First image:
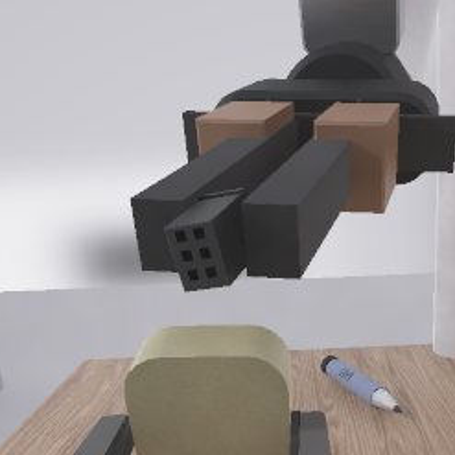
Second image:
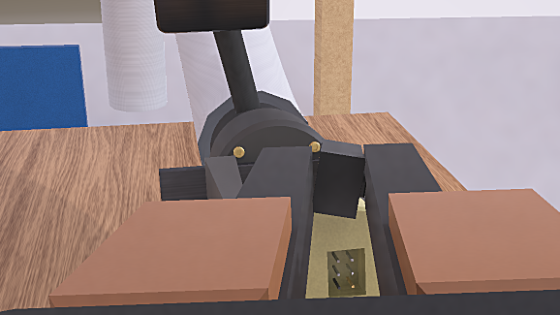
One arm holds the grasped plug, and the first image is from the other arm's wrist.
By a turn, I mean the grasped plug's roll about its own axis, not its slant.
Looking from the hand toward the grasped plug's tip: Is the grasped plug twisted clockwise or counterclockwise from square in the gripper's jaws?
Clockwise
